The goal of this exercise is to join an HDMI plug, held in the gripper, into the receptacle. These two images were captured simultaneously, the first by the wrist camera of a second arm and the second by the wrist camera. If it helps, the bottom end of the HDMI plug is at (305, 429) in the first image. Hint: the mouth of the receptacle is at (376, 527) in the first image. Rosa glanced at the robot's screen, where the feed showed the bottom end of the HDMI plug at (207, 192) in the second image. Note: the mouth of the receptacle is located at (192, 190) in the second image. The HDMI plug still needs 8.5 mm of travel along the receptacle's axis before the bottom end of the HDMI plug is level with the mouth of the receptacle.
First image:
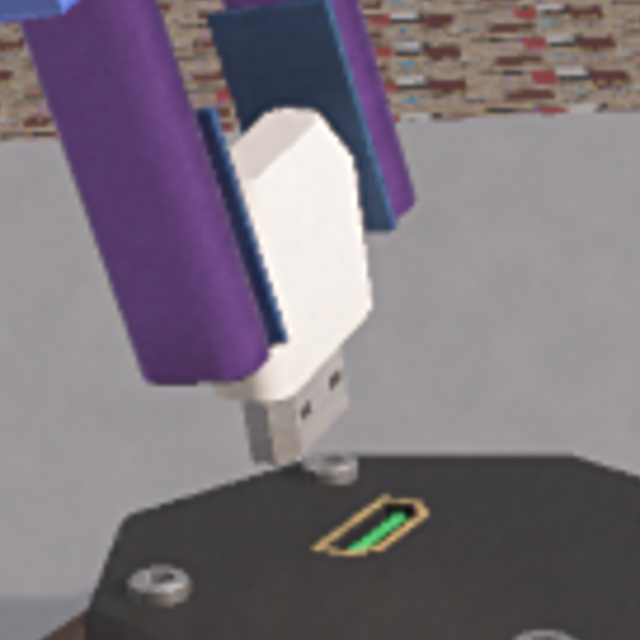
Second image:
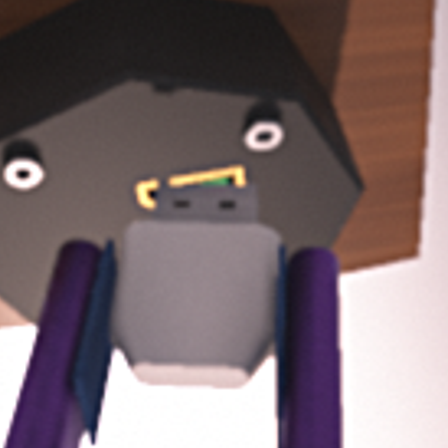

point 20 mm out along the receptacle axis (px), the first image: (376, 331)
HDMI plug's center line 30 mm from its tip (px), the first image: (264, 156)
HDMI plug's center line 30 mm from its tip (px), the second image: (190, 370)
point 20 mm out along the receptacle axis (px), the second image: (214, 293)
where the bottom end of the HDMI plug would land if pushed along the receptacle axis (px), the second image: (198, 150)
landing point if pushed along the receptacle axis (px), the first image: (306, 509)
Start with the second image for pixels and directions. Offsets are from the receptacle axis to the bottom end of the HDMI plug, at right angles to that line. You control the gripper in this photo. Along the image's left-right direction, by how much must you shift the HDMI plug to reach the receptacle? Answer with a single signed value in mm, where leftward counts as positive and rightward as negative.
+2.2 mm
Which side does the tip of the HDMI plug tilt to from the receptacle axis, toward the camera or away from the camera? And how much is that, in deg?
away, 1°
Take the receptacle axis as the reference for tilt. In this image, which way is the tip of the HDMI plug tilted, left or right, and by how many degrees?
Right, 14 degrees
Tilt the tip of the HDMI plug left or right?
Left
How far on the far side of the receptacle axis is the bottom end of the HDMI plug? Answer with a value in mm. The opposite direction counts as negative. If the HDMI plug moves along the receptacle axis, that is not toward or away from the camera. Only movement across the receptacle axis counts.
-8.5
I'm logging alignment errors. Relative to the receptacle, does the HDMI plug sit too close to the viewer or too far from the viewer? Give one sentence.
It sits too close to the viewer.
